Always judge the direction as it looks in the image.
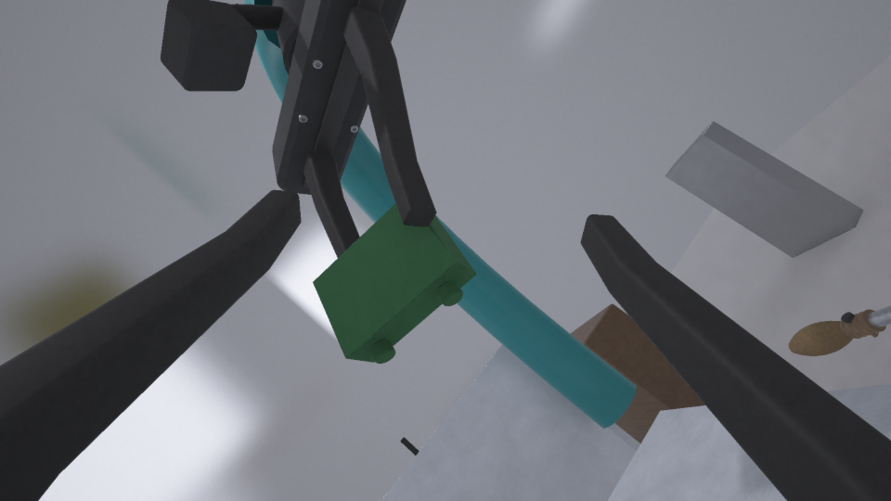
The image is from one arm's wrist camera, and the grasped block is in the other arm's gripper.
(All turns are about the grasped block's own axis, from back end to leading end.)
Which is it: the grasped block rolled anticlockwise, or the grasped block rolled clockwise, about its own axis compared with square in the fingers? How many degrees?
clockwise, 30.3°
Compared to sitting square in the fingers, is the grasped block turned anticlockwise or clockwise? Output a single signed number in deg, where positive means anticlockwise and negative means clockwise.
-30.3
